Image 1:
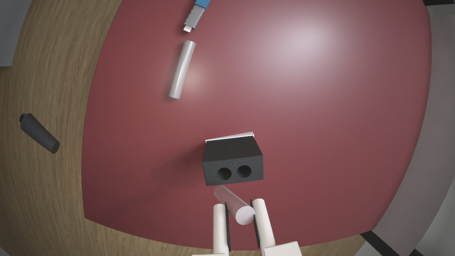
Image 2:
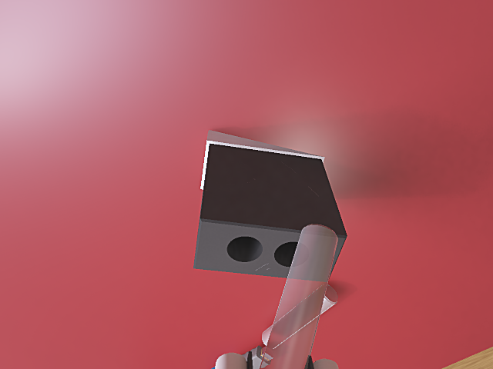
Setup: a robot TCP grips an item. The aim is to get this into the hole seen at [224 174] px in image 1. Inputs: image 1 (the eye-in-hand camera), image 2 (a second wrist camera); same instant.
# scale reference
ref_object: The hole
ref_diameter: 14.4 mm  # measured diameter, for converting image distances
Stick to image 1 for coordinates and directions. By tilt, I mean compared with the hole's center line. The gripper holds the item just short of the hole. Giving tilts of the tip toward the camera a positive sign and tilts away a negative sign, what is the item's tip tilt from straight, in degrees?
-22.0°
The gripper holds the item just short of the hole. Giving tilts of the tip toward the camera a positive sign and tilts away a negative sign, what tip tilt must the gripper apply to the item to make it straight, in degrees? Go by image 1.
+22.0°
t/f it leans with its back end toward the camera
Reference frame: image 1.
true
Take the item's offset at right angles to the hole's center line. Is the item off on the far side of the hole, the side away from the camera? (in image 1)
Yes
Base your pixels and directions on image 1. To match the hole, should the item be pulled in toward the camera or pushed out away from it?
Pulled in
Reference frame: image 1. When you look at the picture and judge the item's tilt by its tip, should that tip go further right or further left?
The tip should go further right.
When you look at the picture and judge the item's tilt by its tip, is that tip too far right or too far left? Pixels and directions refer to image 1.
The tip is too far left.
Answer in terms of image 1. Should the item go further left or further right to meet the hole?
right
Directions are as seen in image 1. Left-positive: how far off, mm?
4.3 mm
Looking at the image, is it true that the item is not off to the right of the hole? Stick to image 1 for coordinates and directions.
Yes
